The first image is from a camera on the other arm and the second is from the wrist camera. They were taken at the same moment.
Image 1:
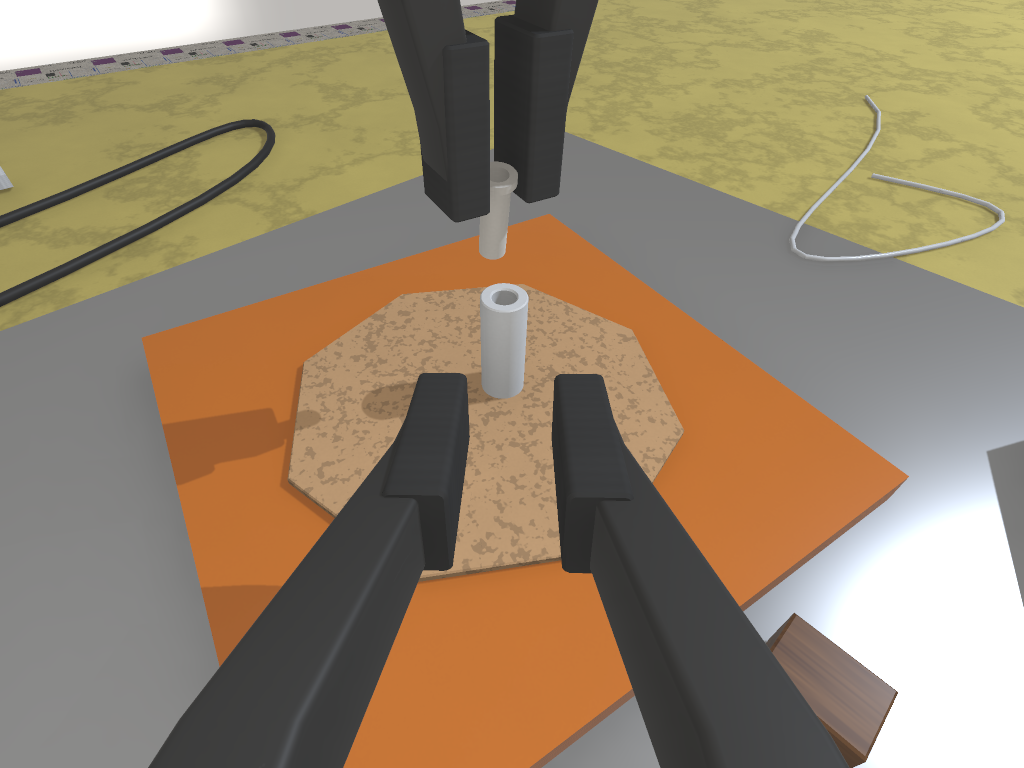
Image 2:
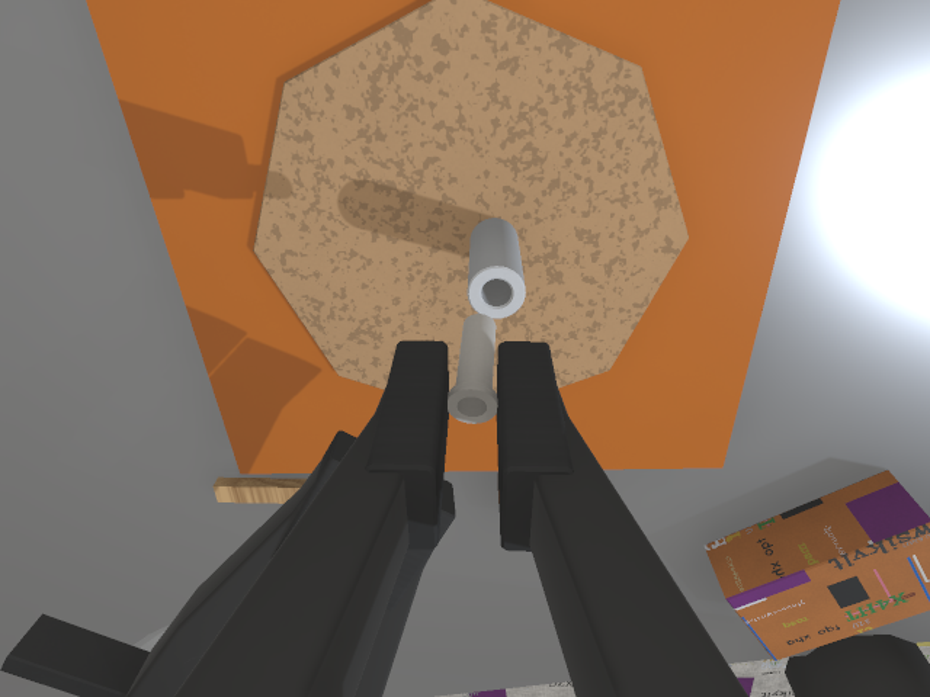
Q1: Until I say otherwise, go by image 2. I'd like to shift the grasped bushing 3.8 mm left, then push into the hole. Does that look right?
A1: No. That move goes the wrong way. Tilt the grasped bushing's rear end 3° right and 12° closer to the camera, pivoting on its leading end. Shift the grasped bushing 3.8 mm right. Then push it straight in.
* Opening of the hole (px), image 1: (504, 296)
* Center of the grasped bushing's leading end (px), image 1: (492, 250)
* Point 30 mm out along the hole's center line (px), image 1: (506, 195)
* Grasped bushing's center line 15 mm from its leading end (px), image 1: (495, 202)
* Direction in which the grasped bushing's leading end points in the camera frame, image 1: [-0.07, 0.55, 0.83]
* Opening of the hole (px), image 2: (496, 293)
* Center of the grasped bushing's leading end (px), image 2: (479, 326)
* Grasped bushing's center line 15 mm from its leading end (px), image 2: (474, 377)
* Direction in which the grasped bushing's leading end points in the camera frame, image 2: [0.08, -0.68, 0.73]
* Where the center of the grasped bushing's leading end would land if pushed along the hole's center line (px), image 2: (479, 293)
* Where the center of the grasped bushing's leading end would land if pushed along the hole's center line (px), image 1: (492, 300)
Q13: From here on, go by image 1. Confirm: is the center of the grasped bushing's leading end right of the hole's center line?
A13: No
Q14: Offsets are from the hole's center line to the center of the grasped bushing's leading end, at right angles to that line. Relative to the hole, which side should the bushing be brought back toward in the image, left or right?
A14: Right
